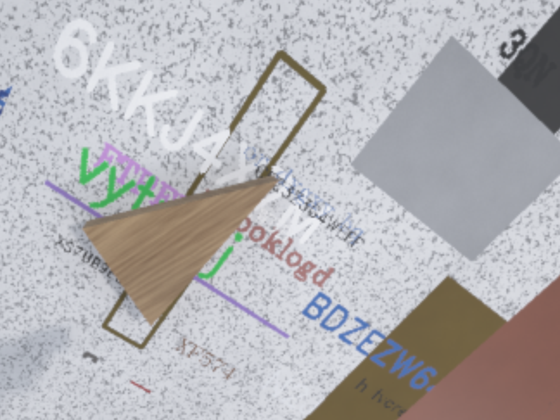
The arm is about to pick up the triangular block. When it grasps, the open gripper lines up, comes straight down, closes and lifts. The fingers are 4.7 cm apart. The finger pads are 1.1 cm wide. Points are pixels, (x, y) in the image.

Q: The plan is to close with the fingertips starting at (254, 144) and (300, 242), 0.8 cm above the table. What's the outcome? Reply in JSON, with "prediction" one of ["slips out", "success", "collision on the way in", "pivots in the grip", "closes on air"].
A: {"prediction": "success"}
